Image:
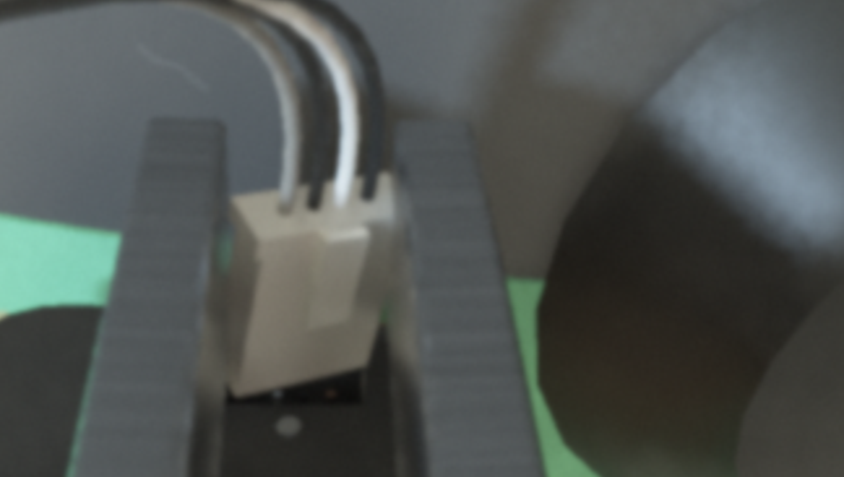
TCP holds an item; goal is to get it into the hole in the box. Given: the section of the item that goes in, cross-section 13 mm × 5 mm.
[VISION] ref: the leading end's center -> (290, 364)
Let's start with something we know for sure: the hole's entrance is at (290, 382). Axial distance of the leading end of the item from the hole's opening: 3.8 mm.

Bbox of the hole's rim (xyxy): [214, 359, 365, 405]
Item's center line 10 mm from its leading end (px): (308, 284)
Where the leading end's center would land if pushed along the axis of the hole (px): (290, 392)

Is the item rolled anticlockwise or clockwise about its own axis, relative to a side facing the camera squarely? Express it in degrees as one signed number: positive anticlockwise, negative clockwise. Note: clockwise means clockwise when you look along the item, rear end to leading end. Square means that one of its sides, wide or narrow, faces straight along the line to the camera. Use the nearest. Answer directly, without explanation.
34.9

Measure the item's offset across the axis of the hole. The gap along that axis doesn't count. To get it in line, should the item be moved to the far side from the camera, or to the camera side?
To the far side from the camera, 1.2 mm.

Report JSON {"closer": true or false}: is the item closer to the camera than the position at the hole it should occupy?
{"closer": true}

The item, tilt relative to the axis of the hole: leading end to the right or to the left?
Left

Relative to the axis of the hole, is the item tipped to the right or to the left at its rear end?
Right

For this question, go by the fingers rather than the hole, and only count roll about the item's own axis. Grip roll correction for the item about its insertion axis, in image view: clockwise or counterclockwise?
clockwise

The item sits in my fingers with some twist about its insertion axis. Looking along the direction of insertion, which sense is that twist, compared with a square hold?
Counterclockwise

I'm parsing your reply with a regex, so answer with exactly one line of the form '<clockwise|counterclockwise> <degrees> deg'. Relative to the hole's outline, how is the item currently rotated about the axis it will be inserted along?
counterclockwise 26.6 deg
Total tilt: 9.4°
